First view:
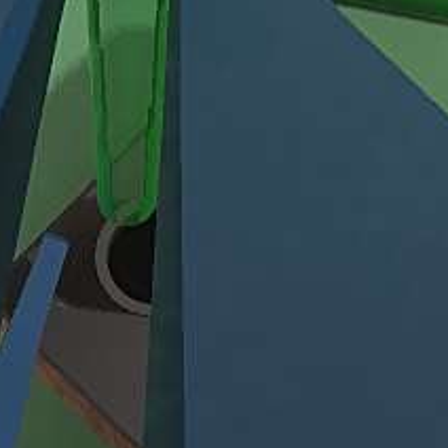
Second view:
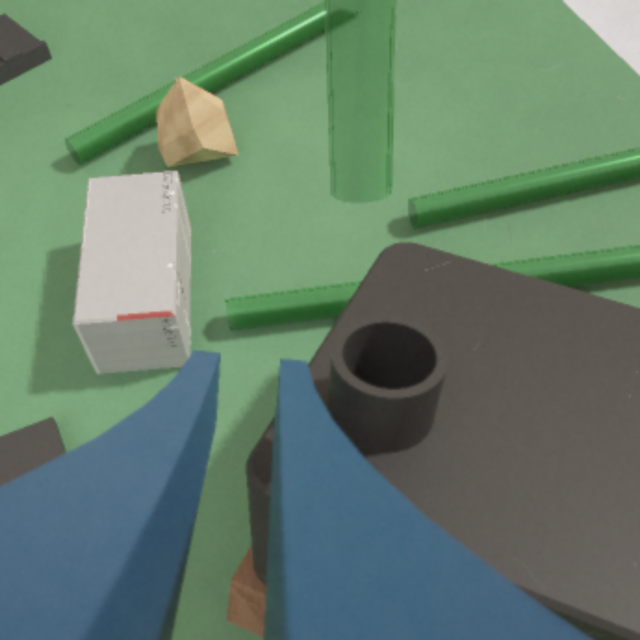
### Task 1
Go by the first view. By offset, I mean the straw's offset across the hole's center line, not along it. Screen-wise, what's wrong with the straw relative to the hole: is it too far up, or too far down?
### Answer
It's too far up on the screen.
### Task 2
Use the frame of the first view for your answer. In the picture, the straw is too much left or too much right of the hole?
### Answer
Too much left
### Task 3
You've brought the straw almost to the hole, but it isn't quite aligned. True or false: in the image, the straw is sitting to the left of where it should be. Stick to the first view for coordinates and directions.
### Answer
True
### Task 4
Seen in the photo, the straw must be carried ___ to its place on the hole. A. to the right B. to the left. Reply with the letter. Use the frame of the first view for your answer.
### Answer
A
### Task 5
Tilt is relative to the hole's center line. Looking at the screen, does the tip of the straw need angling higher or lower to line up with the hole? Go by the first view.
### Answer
Higher
